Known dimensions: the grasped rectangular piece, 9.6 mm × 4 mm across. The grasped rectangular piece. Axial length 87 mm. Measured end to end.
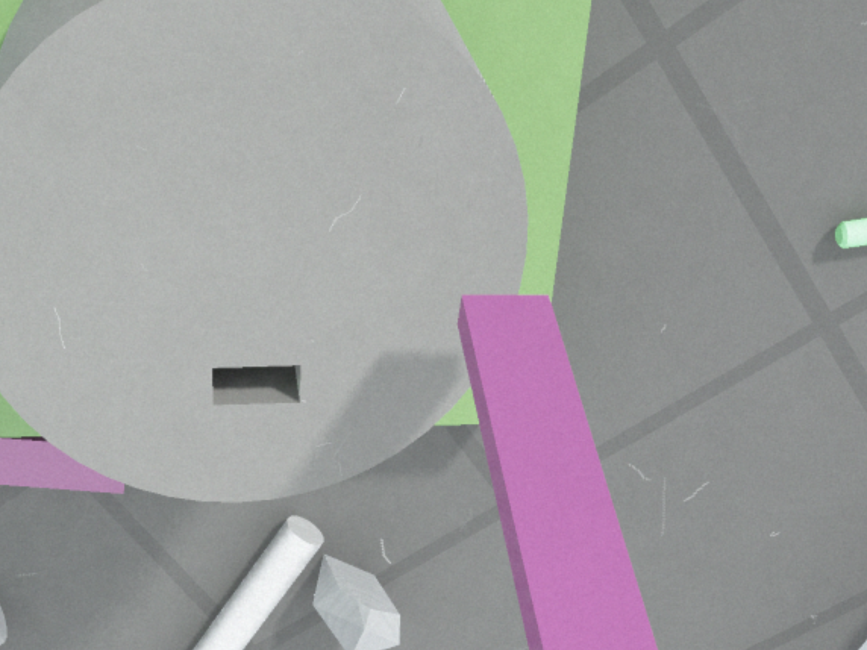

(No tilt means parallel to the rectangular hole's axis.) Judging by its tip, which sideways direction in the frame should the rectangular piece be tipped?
Left

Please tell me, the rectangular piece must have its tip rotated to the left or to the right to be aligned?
To the left.

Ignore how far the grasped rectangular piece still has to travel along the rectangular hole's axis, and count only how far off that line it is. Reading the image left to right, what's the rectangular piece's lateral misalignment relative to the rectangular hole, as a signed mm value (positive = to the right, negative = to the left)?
+29.9 mm

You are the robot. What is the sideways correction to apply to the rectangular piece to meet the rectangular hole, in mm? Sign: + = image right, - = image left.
-29.9 mm

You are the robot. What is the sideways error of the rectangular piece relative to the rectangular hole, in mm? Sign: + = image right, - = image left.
+29.9 mm

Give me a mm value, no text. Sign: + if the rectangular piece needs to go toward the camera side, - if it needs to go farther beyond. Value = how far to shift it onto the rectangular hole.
-6.6

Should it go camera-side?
No.

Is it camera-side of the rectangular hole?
Yes.

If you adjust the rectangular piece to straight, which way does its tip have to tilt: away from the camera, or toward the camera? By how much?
Away from the camera, 8 degrees
